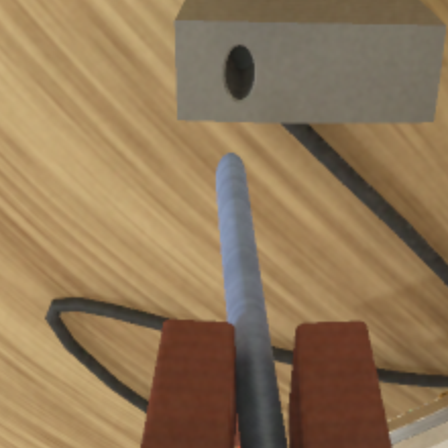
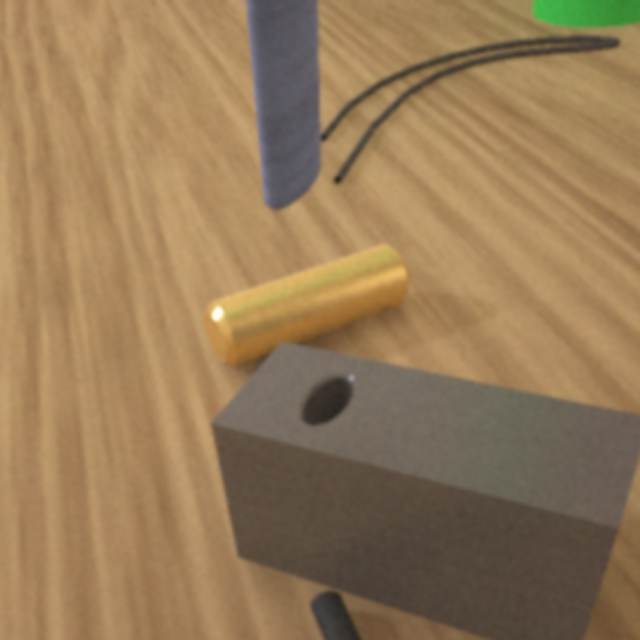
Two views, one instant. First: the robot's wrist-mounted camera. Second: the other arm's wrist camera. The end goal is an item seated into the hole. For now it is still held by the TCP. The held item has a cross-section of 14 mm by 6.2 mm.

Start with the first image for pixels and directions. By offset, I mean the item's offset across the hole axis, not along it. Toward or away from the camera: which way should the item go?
Toward the camera
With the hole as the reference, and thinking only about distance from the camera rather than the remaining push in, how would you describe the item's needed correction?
Closer to the camera
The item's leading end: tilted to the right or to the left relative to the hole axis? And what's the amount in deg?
7° left
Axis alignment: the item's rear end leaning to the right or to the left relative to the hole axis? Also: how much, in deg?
7° right
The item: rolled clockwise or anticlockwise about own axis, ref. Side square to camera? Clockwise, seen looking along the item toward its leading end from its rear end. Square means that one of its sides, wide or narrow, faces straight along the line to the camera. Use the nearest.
clockwise
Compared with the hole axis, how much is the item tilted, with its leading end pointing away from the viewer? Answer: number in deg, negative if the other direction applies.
-9
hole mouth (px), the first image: (239, 73)
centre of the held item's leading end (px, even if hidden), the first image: (230, 176)
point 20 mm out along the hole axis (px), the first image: (237, 105)
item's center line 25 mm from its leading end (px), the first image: (241, 271)
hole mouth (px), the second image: (328, 398)
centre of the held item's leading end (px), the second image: (293, 185)
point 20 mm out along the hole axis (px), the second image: (322, 301)
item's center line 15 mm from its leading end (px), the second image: (287, 77)
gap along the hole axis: 41.5 mm
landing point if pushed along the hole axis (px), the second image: (312, 416)
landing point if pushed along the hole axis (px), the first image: (237, 94)
